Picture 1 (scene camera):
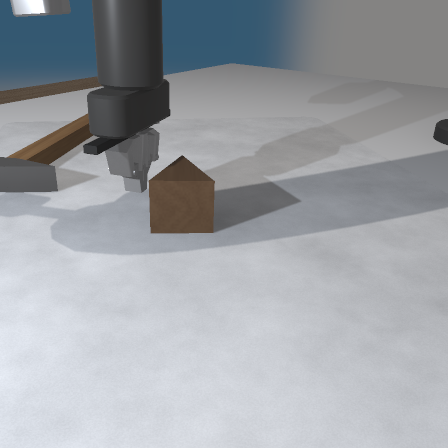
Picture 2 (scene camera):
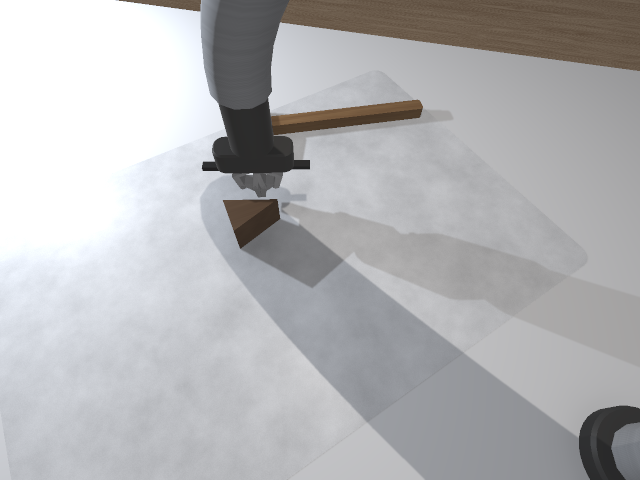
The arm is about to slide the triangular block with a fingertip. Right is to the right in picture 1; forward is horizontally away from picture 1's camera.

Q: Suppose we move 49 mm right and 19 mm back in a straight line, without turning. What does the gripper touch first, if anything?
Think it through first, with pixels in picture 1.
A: Path of the gripper's tip: (136, 189) to (195, 200)
Height above the table: 15 mm to 15 mm
After 21 mm, a finger hits the triangular block at (172, 165).
Answer: The triangular block
